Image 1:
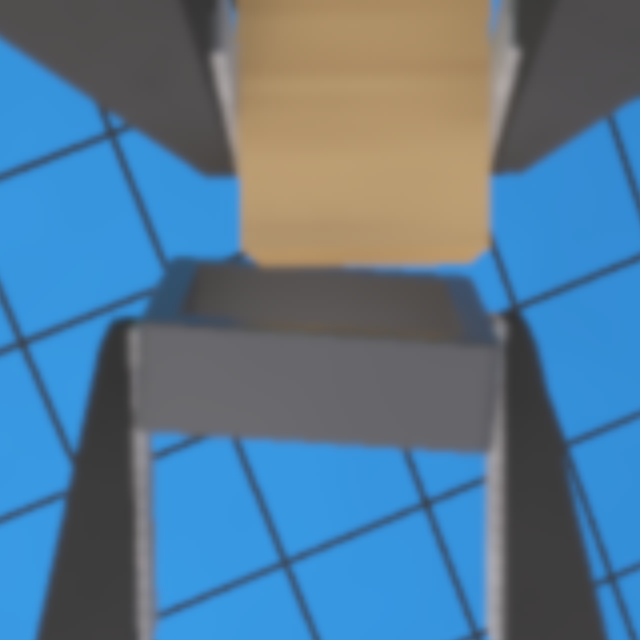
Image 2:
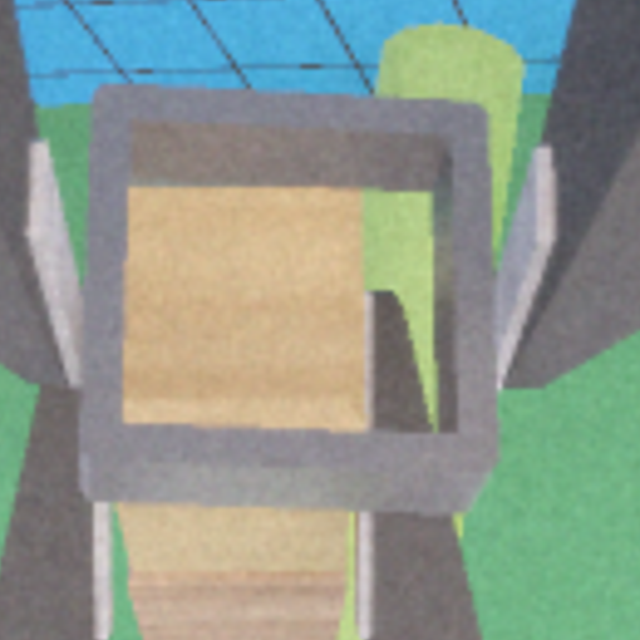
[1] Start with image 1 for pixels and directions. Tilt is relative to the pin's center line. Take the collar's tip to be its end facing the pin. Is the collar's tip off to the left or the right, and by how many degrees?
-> The right, 4.6°
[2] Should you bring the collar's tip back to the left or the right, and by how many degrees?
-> The left, 4.6°
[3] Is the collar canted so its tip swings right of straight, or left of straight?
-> Right
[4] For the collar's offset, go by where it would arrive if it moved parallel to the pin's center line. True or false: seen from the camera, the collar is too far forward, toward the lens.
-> True
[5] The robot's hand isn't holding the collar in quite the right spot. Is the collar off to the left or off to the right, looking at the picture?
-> It's off to the left.
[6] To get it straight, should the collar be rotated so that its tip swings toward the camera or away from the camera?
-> Away from the camera
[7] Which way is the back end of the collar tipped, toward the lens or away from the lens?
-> Away from the lens
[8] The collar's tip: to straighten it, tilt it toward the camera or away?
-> Away, by 3.7°.
